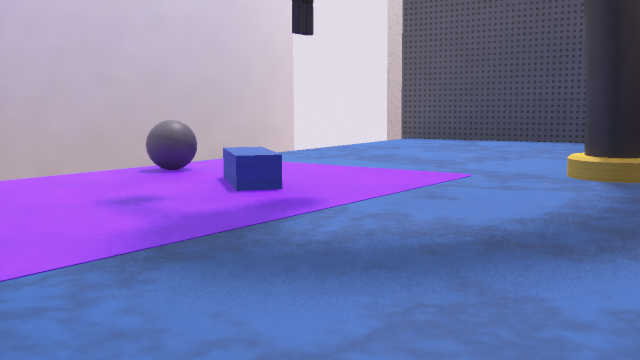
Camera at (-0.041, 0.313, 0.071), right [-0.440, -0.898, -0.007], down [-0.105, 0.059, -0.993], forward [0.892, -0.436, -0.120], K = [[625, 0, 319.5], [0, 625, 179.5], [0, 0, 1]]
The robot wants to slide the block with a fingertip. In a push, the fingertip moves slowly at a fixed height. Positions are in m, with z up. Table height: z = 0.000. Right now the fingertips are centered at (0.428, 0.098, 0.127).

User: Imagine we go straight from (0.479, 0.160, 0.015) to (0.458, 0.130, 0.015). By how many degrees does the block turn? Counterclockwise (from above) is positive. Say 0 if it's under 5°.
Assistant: 26
